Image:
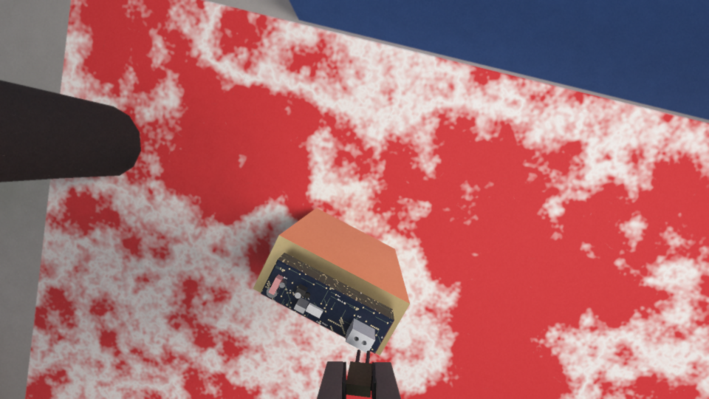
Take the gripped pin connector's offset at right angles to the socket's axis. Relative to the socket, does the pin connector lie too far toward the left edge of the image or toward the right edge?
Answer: It lies too far toward the right edge.
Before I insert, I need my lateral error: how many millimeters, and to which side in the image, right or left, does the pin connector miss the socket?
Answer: 2 mm, right
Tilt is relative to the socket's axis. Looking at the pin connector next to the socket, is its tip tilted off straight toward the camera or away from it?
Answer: Its tip is tilted off toward the camera.
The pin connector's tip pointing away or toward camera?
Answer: toward
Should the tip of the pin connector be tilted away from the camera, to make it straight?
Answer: Yes
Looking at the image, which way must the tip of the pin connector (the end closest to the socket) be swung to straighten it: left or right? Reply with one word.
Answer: left
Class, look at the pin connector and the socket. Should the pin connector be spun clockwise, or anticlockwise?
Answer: clockwise
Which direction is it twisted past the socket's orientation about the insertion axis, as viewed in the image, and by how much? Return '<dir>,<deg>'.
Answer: counterclockwise,27.4
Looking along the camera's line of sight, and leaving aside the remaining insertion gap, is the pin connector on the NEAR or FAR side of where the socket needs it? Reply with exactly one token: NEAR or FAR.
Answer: NEAR
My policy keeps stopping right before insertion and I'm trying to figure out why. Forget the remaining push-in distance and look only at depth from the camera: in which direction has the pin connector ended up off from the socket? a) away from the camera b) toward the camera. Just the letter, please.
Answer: b
